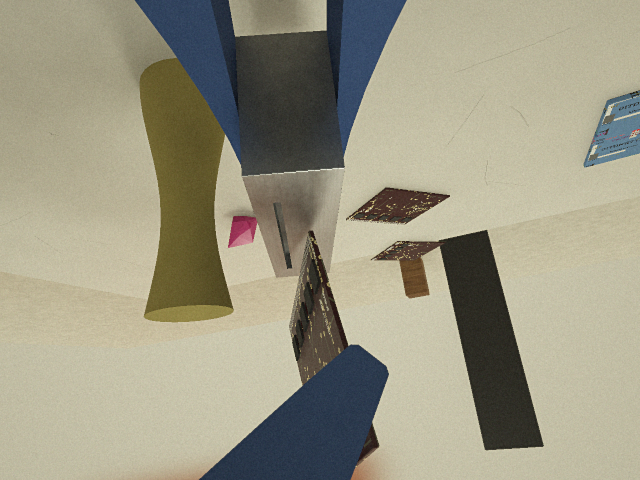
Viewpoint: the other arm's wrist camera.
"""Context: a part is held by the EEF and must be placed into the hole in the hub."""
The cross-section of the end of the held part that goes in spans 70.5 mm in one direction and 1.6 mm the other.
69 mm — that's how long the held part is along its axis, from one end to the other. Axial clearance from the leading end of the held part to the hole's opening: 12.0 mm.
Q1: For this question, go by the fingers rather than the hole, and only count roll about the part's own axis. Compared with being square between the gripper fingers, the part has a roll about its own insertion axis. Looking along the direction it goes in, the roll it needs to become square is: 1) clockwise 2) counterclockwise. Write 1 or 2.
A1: 1

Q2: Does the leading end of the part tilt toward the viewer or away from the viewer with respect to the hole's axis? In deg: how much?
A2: 17.2° away

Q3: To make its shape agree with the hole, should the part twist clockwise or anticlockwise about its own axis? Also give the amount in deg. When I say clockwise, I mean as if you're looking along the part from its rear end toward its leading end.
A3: 11.0° anticlockwise

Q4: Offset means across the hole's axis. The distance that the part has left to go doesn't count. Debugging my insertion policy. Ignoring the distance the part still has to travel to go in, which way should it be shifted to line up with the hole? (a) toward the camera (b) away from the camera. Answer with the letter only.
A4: a

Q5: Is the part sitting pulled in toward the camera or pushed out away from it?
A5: Pushed out away from the camera, 19.5 mm.

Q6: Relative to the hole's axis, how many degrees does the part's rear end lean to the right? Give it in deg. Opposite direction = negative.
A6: 8.1

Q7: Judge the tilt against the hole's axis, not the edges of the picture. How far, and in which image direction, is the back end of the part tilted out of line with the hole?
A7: 8.1° to the right

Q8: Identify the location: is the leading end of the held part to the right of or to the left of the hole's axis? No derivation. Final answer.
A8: right

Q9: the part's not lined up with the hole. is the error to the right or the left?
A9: to the right

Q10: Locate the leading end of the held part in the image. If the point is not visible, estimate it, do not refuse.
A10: (298,286)

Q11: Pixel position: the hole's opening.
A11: (284,242)

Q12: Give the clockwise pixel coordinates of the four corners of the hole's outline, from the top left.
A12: (272,204), (281,203), (292,267), (287,268)

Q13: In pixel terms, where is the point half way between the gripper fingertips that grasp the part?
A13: (334,401)

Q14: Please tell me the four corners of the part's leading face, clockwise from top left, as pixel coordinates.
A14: (307,233), (312,232), (292,324), (289,325)

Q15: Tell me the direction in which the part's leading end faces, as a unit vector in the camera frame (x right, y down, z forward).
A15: [-0.24, -0.79, 0.57]

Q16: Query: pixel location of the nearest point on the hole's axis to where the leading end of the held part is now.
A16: (287,274)

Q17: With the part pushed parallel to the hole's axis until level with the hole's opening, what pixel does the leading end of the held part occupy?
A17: (296,257)

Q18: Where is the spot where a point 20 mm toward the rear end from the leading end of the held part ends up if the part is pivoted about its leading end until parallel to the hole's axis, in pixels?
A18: (303,336)
